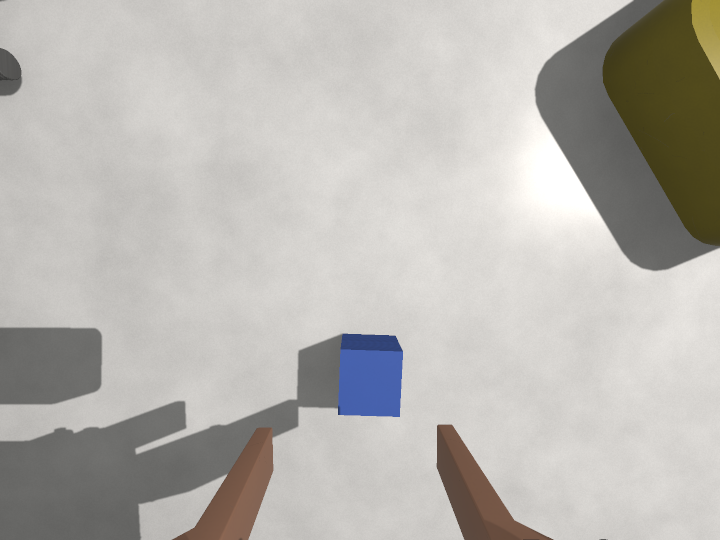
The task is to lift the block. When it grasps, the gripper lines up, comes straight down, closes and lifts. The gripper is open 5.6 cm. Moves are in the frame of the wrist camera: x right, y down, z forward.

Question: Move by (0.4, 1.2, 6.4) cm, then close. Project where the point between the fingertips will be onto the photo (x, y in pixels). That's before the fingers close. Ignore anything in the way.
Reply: (364, 403)

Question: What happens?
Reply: It's held firmly, and lifts cleanly.

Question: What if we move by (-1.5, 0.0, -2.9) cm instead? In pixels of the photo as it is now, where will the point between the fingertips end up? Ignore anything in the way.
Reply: (292, 512)

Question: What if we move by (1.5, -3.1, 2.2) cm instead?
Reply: (392, 342)

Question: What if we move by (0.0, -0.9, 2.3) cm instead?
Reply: (356, 395)

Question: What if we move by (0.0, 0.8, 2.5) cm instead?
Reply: (355, 432)
